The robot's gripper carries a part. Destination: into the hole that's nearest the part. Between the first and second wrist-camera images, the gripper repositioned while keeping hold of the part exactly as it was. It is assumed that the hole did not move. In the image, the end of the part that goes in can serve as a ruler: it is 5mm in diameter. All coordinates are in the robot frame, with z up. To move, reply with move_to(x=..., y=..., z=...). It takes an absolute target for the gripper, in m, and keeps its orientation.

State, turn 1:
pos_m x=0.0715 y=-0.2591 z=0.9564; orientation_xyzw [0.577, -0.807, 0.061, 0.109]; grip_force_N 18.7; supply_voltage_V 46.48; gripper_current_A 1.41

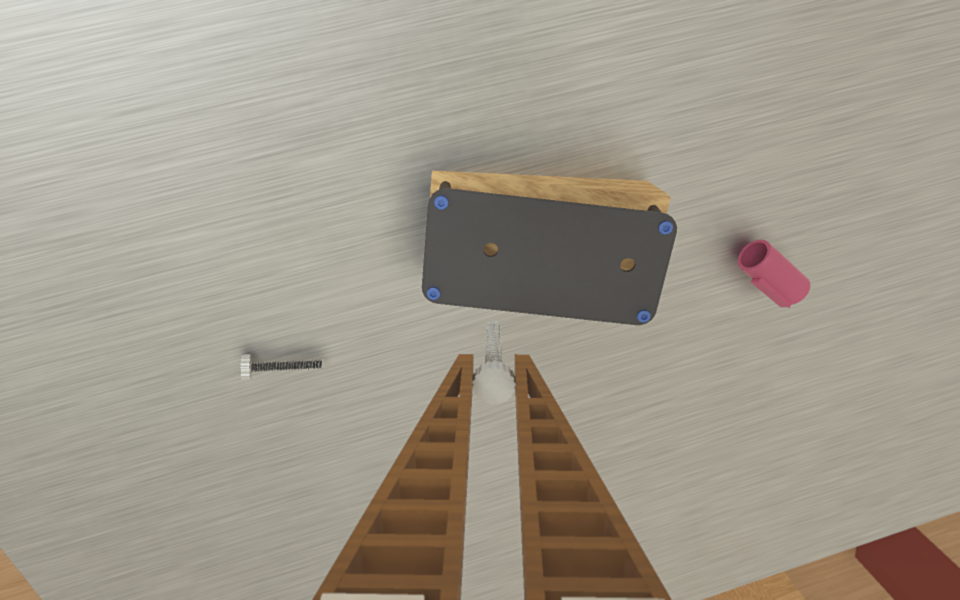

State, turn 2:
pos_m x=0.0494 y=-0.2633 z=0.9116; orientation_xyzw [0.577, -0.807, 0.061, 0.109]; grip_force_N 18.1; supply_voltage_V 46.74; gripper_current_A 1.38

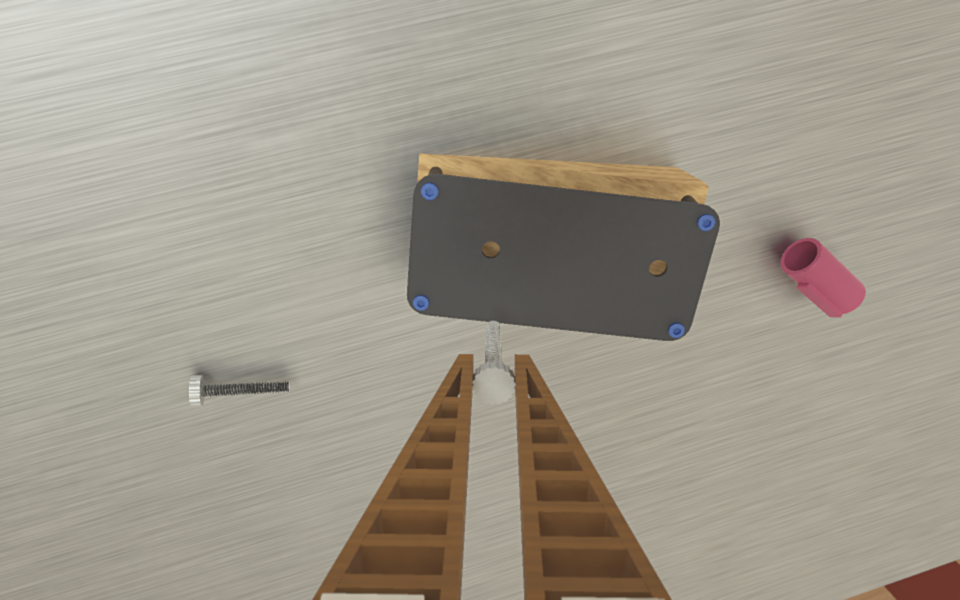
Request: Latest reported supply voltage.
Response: 46.74 V

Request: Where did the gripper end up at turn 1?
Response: x=0.0715 y=-0.2591 z=0.9564

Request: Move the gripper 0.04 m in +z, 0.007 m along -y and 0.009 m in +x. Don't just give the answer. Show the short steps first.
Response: Now at x=0.0494 y=-0.2633 z=0.9116
Move by x=0.0090 y=-0.0070 z=0.0400
x: 0.0494 + 0.0090 = 0.0584
y: -0.2633 - 0.0070 = -0.2703
z: 0.9116 + 0.0400 = 0.9516
Answer: move_to(x=0.0584, y=-0.2703, z=0.9516)
